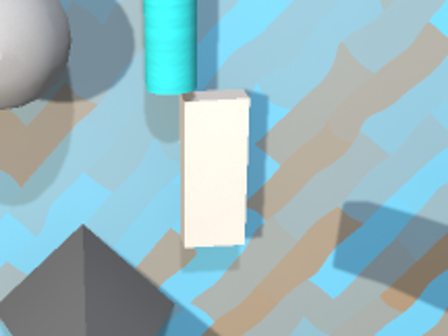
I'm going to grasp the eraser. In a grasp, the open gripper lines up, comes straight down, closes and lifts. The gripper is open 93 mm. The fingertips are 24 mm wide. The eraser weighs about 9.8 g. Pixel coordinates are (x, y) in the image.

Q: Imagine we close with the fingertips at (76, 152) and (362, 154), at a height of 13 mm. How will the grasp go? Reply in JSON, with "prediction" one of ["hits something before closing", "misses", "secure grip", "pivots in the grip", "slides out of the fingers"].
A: {"prediction": "misses"}
